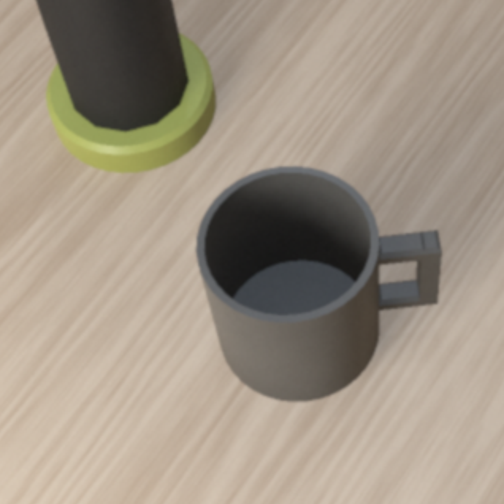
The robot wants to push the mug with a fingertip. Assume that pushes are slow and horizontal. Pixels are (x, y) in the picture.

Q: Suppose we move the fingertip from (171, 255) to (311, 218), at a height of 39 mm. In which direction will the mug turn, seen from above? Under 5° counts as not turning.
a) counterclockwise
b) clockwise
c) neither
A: b

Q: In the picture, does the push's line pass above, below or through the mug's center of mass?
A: Above it

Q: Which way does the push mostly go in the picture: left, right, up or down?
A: right
